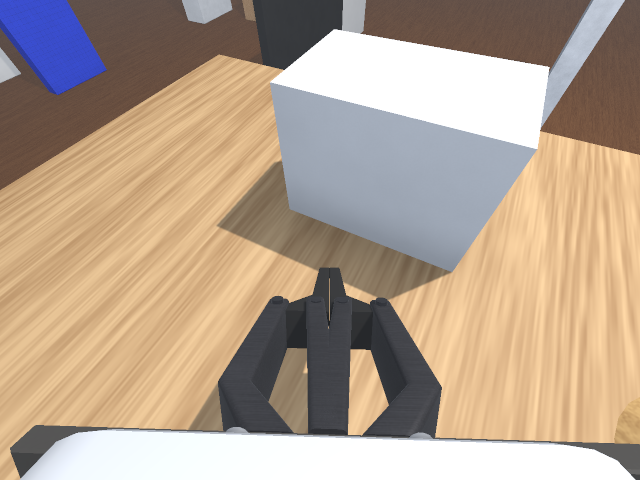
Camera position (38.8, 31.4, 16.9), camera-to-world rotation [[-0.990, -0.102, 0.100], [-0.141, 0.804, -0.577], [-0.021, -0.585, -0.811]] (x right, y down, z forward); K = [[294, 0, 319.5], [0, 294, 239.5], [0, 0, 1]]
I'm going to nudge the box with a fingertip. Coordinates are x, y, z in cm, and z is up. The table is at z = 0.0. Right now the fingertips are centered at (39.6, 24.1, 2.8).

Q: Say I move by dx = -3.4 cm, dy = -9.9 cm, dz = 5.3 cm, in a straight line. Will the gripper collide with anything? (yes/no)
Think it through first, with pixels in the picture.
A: Path of the gripper's tip: (329, 282) to (409, 92)
Height above the table: 2.8 cm to 8.1 cm
After 5.5 cm, a finger hits the box at (378, 174).
Answer: yes
